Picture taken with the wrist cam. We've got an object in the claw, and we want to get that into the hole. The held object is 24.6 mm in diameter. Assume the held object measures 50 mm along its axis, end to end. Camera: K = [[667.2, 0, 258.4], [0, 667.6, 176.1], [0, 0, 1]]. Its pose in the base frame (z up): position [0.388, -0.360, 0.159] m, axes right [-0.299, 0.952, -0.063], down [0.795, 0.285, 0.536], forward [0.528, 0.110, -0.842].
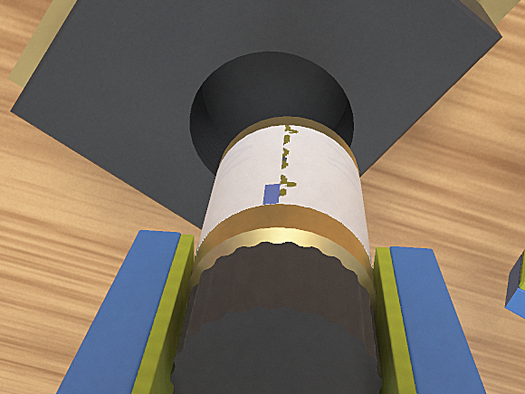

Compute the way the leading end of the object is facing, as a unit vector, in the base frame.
[0.07, 0.03, -1.00]
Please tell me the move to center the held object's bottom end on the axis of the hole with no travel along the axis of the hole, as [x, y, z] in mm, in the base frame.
[3.4, -3.2, 0.0]
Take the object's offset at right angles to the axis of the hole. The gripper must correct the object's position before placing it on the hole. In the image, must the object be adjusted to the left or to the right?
To the left
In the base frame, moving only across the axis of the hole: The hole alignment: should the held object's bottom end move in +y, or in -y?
-y
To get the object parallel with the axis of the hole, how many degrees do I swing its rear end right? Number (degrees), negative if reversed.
0
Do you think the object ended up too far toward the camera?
Yes
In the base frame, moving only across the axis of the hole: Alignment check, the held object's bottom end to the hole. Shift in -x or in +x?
+x
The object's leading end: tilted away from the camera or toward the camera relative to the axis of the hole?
Away
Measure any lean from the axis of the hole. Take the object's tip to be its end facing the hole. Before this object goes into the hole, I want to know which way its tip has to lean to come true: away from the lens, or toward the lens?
Toward the lens
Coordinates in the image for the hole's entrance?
[271, 129]
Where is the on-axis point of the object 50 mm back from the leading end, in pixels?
[275, 387]
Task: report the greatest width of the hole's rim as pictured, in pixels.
164 px
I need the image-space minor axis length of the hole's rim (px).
144 px
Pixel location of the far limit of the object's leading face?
[284, 225]
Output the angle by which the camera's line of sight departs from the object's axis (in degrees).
28°
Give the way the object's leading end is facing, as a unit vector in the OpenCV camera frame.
[0.07, -0.47, 0.88]
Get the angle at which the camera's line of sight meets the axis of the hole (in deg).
28°
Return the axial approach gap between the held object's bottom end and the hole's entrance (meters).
0.022 m
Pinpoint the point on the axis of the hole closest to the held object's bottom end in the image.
[265, 186]
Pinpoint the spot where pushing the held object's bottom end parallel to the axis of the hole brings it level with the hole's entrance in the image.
[291, 119]
